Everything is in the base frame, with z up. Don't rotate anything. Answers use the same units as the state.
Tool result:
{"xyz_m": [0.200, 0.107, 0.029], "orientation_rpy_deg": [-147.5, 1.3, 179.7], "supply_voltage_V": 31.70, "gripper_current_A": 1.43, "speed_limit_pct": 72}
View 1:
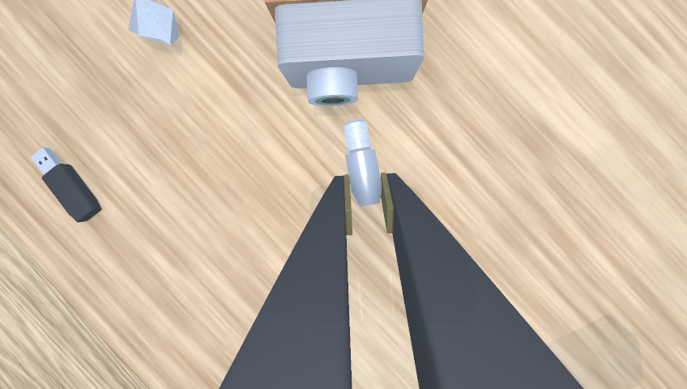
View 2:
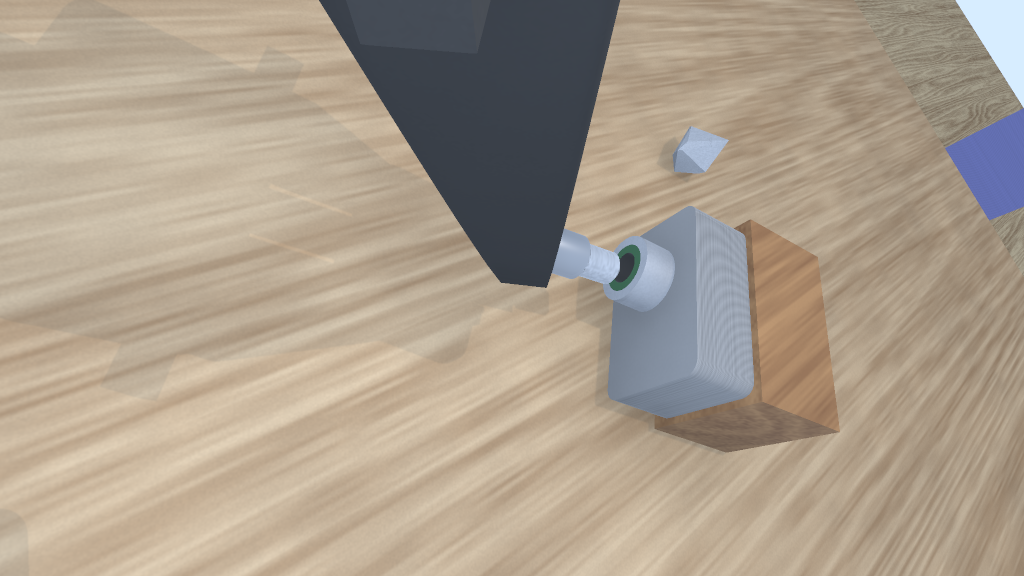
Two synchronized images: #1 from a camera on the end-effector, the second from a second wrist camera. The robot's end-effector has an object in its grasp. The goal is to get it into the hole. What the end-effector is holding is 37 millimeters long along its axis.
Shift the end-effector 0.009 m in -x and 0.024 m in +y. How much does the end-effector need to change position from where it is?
[-0.009, 0.024, 0.000]

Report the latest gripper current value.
1.43 A
